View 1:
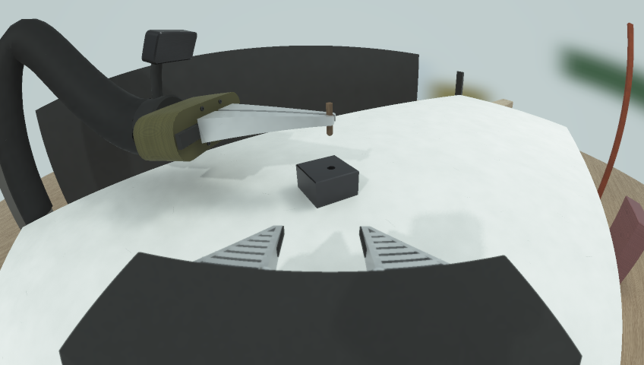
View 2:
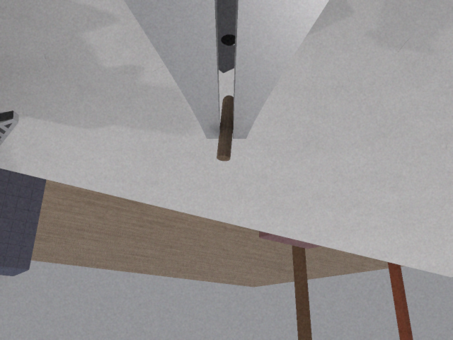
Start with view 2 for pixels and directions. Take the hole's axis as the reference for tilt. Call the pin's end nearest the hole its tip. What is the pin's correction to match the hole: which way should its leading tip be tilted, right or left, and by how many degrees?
Left, 5.0 degrees
